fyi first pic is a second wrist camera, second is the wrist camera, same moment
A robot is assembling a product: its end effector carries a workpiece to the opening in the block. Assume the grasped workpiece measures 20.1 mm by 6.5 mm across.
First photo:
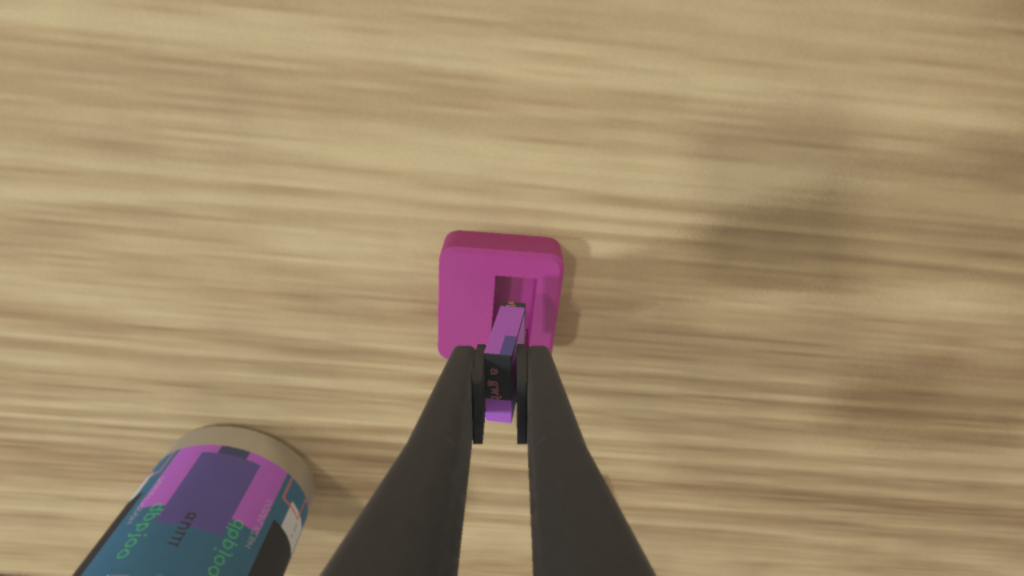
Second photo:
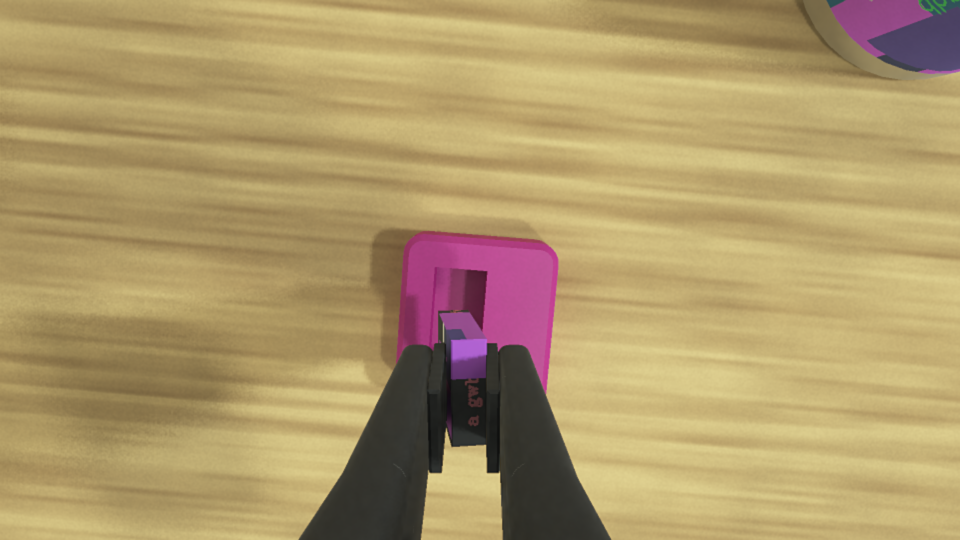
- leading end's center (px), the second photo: [453, 355]
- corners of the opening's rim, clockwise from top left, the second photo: [434, 266], [487, 271], [478, 378], [426, 374]
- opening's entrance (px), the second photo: [456, 323]
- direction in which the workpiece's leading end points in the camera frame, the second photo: [-0.16, -0.15, 0.98]
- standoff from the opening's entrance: 16.0 mm
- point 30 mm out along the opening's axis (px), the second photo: [452, 354]
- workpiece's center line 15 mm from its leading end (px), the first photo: [505, 364]
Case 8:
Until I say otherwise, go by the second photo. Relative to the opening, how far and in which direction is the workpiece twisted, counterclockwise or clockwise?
It's twisted 5° counterclockwise.
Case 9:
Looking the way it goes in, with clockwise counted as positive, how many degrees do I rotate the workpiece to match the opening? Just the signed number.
+5
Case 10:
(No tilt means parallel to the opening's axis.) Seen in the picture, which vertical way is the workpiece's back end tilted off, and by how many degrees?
Down, 2°
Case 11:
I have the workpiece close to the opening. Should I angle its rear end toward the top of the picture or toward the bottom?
Top
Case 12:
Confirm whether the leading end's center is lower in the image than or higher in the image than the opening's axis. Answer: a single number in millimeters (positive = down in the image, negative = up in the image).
3.8
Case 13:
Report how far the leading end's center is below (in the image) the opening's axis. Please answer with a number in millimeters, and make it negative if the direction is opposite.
3.8
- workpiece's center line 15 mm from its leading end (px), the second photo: [461, 376]
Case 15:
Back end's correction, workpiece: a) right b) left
b
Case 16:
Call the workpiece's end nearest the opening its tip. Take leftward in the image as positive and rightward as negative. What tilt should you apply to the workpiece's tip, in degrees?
-9°
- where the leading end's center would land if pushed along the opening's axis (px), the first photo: [514, 303]
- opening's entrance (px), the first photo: [512, 314]
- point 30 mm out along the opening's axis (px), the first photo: [512, 376]
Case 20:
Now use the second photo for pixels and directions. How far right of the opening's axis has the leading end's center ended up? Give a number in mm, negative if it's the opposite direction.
-0.4
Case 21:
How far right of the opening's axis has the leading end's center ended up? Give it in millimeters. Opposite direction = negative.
-0.4
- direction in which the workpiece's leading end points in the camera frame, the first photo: [0.16, -0.46, 0.88]
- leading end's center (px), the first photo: [514, 333]
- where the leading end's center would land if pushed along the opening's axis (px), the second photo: [455, 338]
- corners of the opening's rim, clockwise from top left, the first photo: [495, 275], [537, 278], [528, 350], [489, 347]
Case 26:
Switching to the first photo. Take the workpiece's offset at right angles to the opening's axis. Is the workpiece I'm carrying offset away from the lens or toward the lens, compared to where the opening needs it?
It's offset toward the lens.
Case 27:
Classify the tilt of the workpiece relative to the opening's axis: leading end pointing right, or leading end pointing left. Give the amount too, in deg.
9° right
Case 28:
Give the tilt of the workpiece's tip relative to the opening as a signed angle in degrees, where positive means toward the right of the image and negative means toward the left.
+9°
